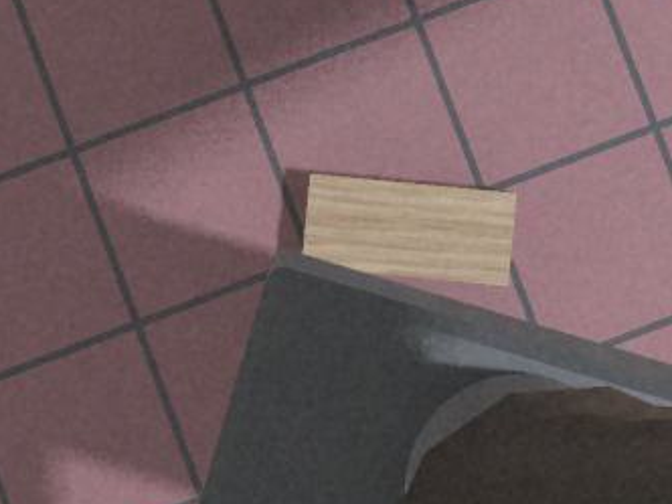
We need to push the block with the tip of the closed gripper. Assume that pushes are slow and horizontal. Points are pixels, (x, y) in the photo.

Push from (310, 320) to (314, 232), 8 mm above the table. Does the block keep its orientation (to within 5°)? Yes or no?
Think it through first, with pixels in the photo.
In the photo, it goes mostly up.
The center of mass is at (407, 228).
The push's line passes left of the center of mass.
Pushing up, left of the center of mass, turns it clockwise.
Answer: No
